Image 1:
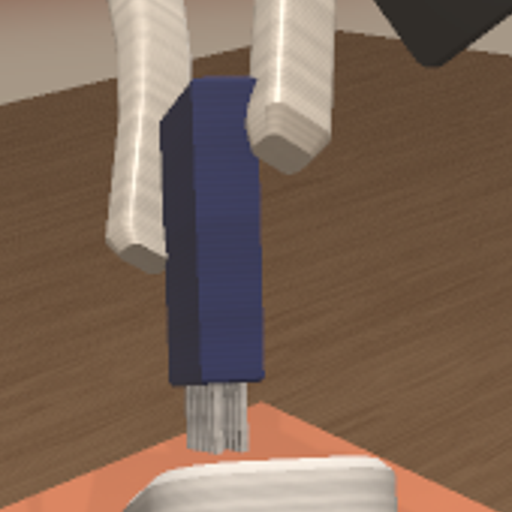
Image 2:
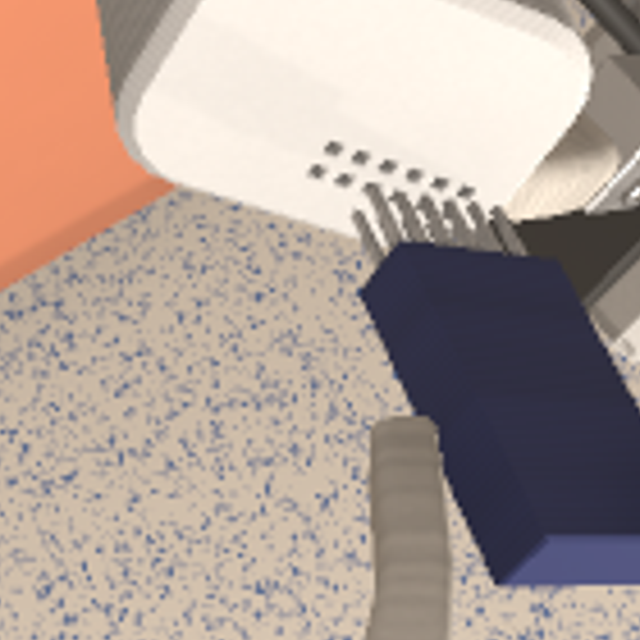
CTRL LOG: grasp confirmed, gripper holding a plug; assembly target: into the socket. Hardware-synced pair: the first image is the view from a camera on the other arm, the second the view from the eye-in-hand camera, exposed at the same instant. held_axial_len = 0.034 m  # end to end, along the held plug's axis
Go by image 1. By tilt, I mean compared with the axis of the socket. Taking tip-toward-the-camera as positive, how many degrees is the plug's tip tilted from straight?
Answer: -11.6 degrees
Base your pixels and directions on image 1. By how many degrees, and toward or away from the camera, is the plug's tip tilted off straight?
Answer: 11.6 degrees, away from the camera.
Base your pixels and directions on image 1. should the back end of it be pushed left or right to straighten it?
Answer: left
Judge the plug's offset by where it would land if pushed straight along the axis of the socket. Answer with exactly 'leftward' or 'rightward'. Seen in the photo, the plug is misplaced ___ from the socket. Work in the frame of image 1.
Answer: rightward
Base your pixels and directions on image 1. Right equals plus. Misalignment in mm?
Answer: 0.7 mm
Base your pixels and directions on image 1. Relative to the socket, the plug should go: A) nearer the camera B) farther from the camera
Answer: B
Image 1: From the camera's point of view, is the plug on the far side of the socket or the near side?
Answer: The near side
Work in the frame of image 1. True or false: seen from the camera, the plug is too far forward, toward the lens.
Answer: True
